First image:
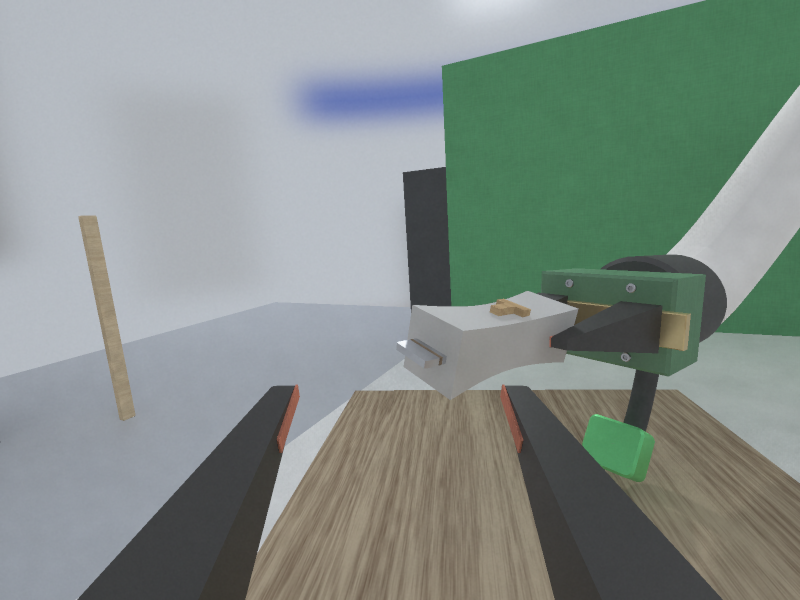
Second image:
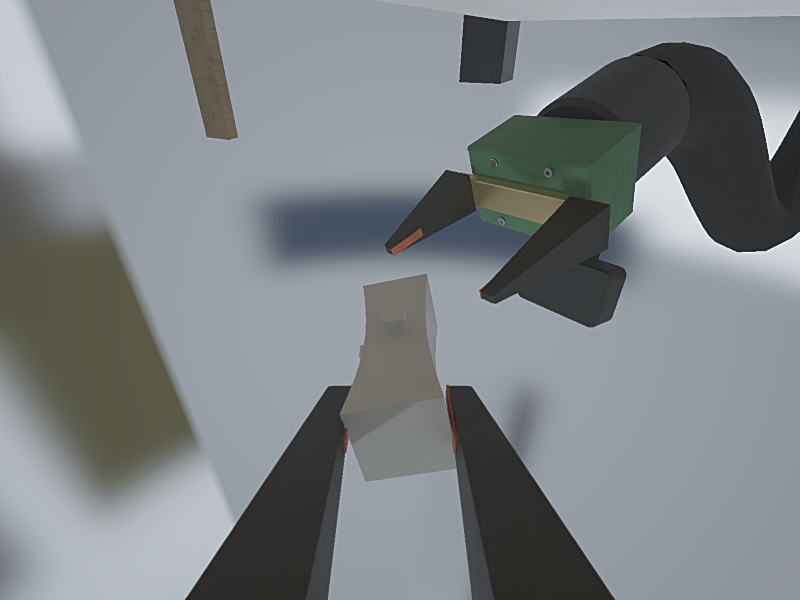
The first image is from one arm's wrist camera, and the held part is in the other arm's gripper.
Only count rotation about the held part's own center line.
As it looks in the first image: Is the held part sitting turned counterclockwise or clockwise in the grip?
clockwise

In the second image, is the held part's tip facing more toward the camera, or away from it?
away
